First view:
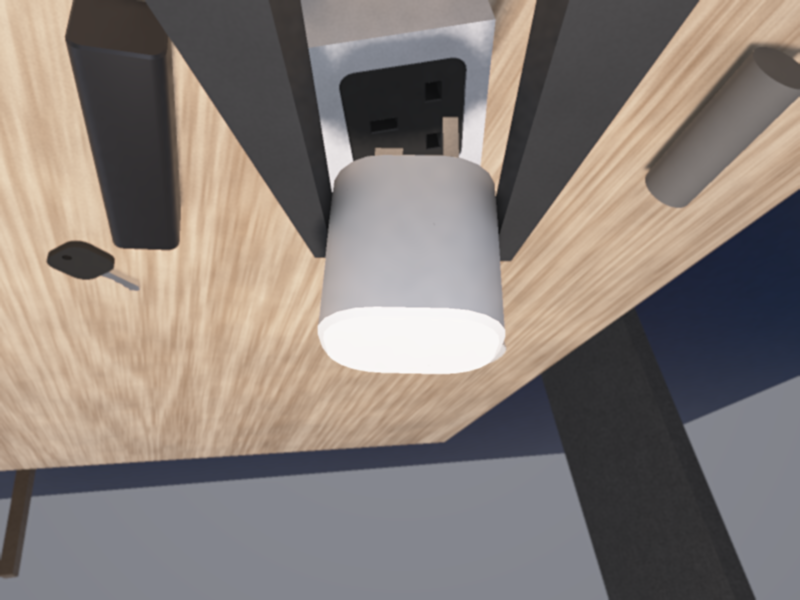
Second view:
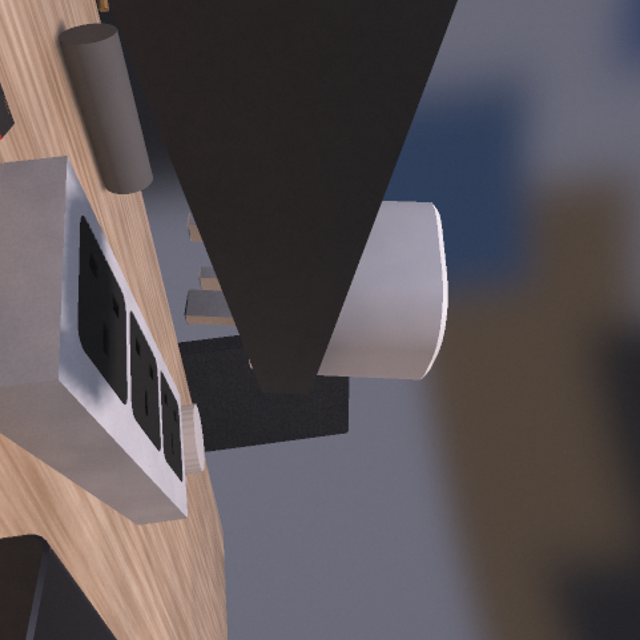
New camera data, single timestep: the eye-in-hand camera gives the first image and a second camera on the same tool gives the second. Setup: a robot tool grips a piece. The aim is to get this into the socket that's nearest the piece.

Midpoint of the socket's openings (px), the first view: (405, 122)
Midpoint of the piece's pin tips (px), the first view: (414, 152)
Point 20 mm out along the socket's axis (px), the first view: (415, 166)
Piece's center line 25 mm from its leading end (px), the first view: (413, 221)
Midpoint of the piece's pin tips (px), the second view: (190, 282)
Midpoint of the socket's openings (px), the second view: (105, 316)
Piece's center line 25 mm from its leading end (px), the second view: (284, 286)
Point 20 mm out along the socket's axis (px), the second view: (176, 307)
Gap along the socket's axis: 26.2 mm
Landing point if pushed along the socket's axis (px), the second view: (91, 294)
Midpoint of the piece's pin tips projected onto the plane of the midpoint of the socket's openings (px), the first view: (400, 91)

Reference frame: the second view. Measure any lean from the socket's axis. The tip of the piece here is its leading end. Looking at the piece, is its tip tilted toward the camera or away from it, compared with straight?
away

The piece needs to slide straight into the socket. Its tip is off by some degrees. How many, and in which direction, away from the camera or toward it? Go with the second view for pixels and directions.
5.5 degrees, away from the camera.

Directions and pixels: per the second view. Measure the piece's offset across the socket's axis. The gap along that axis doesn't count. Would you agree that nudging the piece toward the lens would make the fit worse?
Yes

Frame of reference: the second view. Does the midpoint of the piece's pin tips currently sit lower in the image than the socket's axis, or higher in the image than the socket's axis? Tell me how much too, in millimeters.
6.2 mm higher

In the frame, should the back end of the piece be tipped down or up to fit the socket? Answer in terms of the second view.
up

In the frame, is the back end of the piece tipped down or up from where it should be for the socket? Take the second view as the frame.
down

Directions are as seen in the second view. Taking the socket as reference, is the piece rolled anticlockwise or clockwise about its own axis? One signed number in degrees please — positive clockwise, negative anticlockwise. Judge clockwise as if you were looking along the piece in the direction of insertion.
2.7

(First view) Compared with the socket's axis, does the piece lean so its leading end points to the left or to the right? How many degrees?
10.6 deg right
